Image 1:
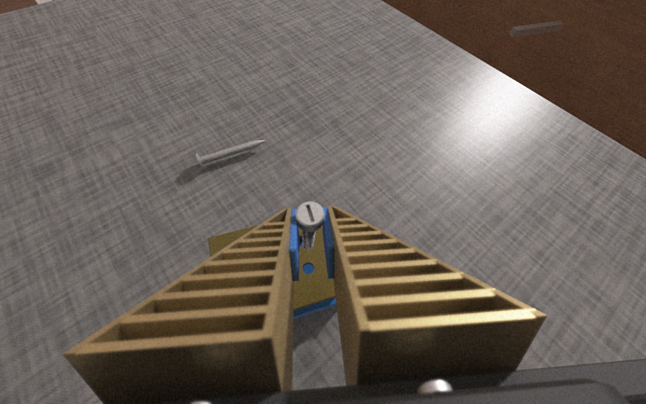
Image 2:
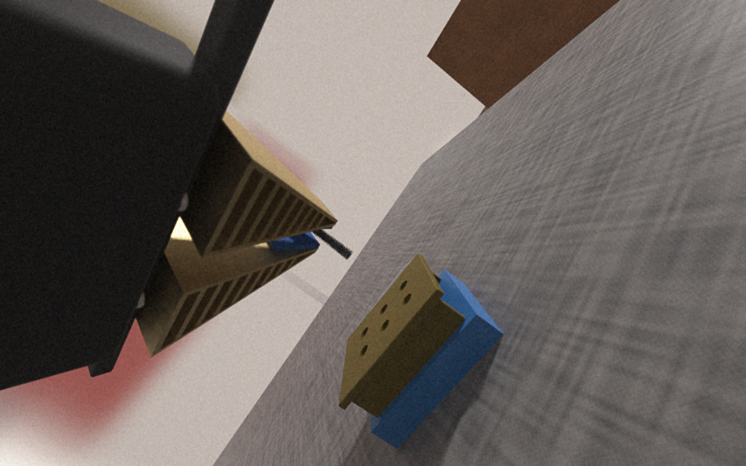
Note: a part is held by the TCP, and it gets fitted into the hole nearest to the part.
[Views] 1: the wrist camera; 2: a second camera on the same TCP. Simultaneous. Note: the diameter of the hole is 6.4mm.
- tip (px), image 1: (308, 244)
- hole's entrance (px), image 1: (308, 268)
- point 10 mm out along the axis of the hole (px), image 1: (308, 262)
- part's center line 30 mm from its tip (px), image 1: (310, 213)
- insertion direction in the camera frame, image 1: [-0.04, 0.48, 0.88]
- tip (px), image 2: (350, 255)
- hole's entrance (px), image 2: (406, 299)
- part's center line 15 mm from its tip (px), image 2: (322, 234)
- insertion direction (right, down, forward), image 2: [0.80, 0.59, 0.13]
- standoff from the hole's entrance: 32 mm
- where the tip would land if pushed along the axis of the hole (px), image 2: (407, 296)
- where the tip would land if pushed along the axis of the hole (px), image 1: (308, 264)
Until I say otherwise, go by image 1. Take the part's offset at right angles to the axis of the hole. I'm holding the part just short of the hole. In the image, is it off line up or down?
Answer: up
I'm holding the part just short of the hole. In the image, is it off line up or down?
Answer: up
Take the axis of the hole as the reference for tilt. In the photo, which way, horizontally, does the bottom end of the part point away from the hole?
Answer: Left
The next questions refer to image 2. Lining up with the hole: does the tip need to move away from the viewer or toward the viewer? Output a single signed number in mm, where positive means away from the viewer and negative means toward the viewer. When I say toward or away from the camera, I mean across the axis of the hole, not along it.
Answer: -2
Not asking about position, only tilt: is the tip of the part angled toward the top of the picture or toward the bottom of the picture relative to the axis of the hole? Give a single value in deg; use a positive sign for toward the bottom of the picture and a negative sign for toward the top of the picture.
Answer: 2
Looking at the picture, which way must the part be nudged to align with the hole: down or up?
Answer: Down
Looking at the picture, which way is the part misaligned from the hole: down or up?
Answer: Up
